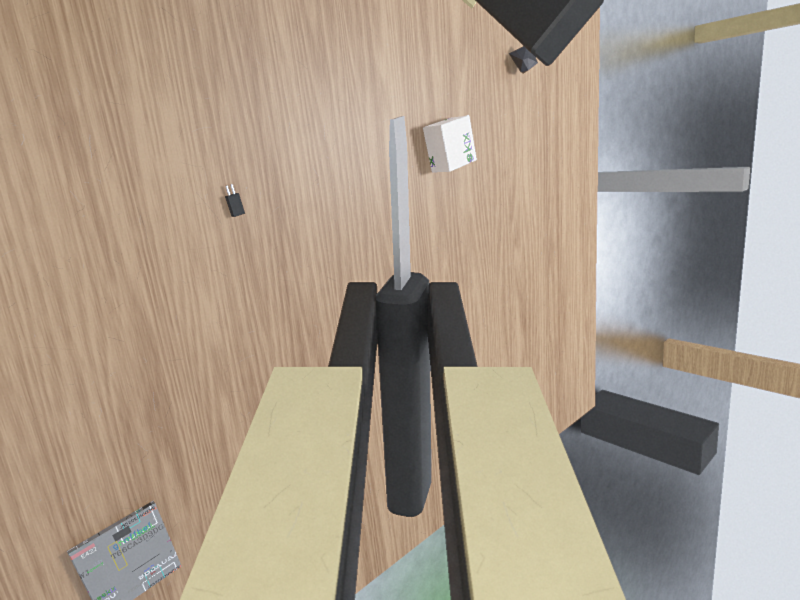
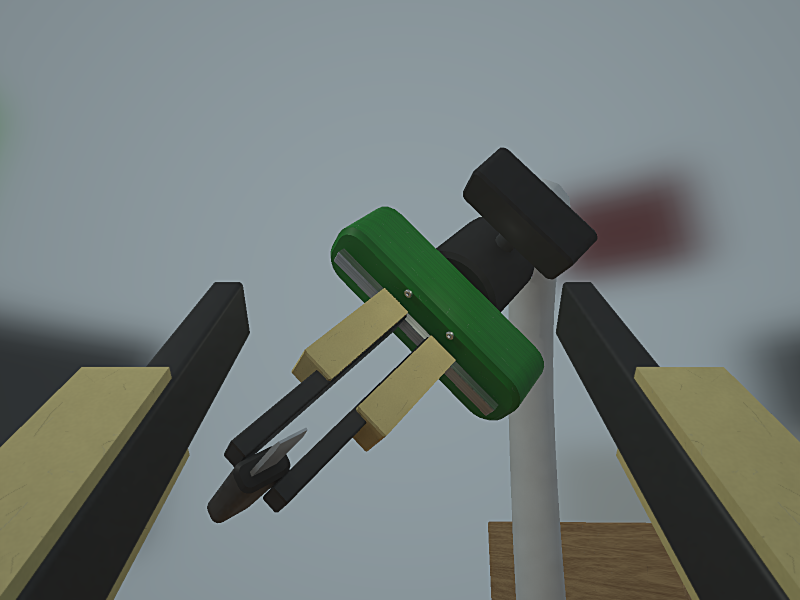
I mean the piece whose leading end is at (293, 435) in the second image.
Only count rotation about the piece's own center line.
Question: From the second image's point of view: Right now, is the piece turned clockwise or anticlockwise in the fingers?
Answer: clockwise
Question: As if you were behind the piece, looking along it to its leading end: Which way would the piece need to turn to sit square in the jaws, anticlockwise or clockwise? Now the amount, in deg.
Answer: 15° clockwise
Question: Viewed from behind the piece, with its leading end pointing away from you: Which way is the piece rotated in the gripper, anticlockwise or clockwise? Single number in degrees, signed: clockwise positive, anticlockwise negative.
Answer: -15
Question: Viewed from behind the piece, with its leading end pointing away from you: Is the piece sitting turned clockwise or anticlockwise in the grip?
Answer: anticlockwise
